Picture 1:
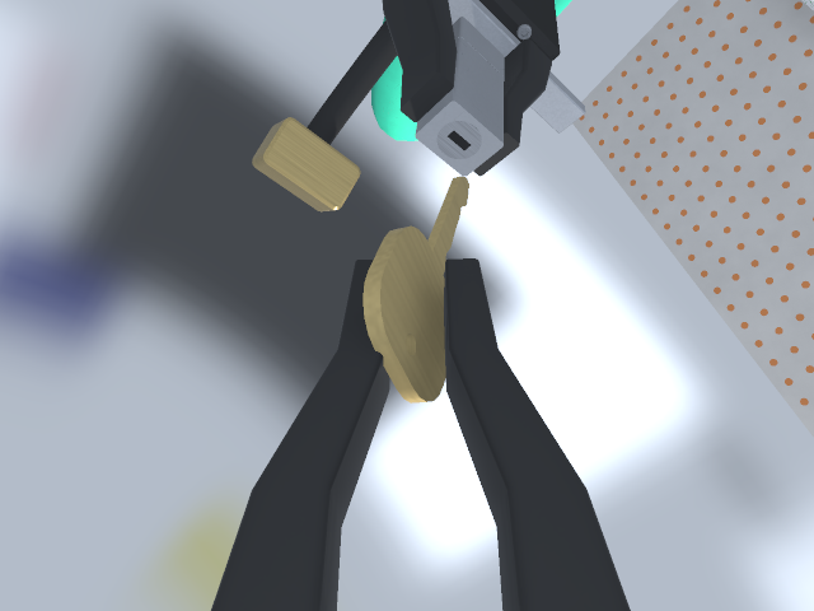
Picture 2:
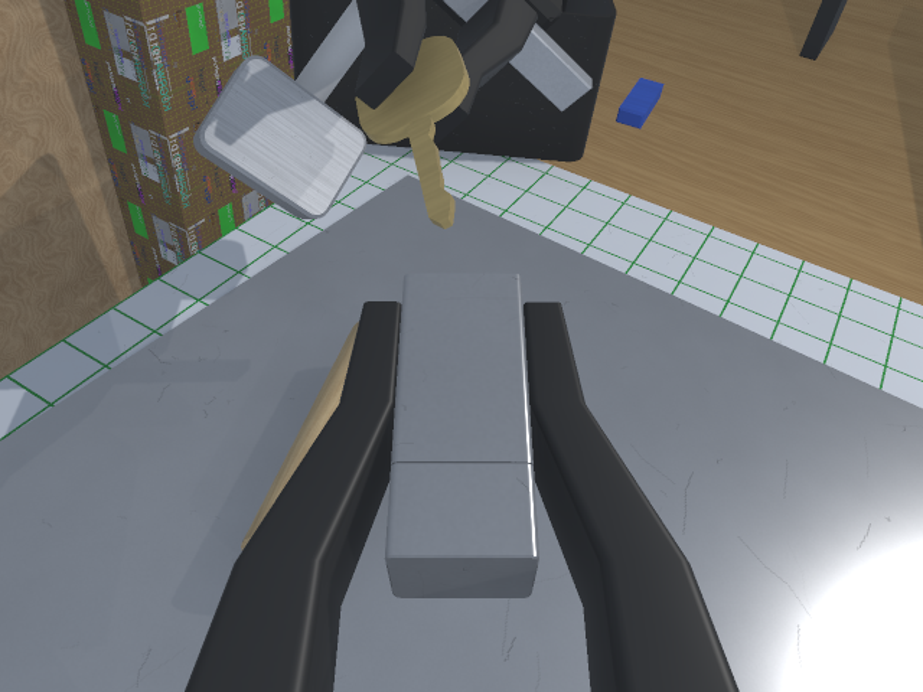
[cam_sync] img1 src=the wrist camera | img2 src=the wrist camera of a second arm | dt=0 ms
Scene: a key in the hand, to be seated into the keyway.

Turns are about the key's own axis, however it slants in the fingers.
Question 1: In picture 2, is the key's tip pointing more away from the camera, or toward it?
toward

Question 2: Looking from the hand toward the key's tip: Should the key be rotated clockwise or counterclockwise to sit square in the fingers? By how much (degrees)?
22° clockwise
